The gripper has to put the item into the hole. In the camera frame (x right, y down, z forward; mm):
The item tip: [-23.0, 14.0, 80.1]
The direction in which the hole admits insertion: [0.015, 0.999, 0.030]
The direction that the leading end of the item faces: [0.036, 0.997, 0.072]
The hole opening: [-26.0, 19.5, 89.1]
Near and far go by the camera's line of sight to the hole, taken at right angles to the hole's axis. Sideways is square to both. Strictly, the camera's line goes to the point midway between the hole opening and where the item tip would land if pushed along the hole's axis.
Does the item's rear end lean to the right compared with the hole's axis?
No

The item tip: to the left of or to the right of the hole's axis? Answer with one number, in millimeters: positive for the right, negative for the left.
+0.5

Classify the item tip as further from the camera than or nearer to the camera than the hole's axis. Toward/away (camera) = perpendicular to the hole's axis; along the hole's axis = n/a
Nearer

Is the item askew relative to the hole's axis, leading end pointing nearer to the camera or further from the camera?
Further
